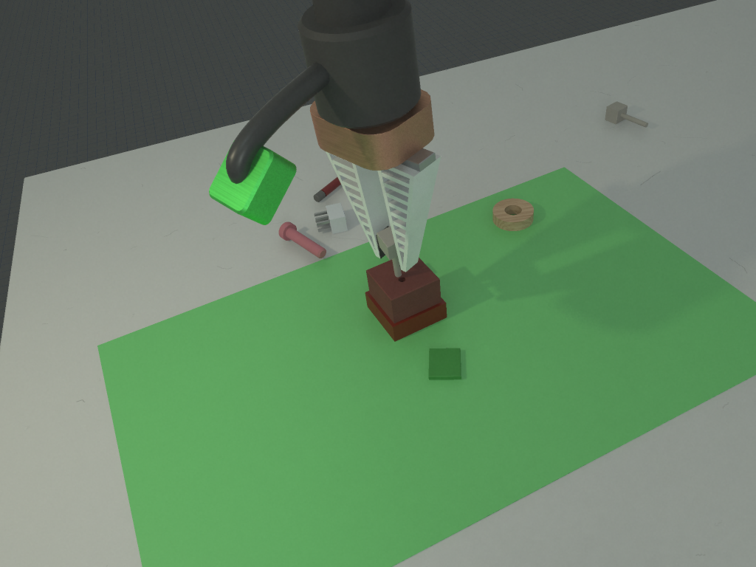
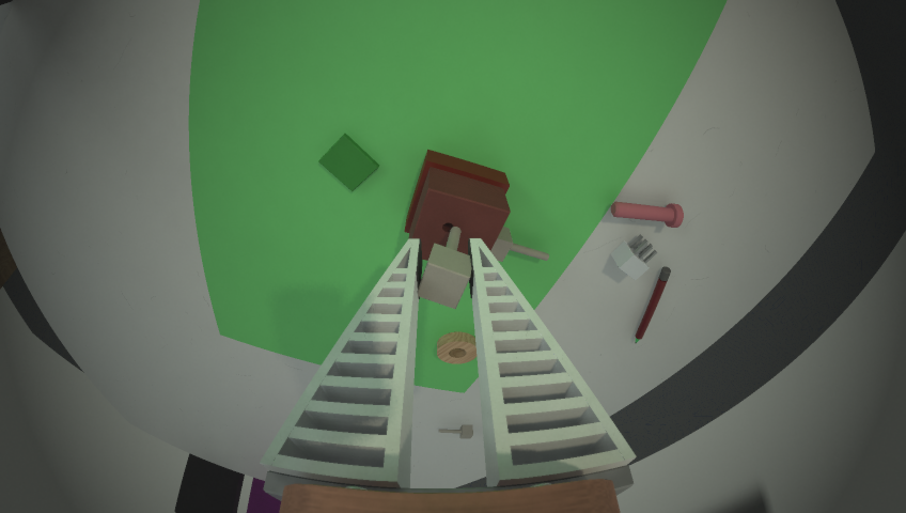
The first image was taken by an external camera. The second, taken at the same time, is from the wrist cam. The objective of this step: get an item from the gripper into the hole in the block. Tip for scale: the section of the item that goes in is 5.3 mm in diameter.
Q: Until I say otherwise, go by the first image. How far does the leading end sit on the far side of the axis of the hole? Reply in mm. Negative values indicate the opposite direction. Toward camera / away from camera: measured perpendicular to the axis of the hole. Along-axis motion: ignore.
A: 2.6
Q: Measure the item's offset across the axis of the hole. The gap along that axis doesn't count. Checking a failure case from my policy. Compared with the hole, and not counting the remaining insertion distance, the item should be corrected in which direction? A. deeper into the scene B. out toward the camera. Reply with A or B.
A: B
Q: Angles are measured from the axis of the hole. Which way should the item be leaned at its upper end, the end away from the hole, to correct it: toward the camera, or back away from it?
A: Back away from it
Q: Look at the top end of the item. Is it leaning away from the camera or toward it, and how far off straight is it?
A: Toward the camera, 12 degrees
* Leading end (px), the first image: [398, 274]
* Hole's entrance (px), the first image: [402, 279]
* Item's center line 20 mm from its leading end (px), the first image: [395, 259]
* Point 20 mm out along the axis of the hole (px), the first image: [399, 260]
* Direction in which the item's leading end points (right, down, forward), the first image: [0.12, 0.58, 0.81]
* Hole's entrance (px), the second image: [448, 227]
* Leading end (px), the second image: [455, 231]
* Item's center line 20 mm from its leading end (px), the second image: [450, 250]
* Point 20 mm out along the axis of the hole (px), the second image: [448, 252]
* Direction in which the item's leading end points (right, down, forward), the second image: [0.11, -0.50, 0.86]
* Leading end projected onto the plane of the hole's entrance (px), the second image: [455, 227]
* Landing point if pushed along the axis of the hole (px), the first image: [398, 277]
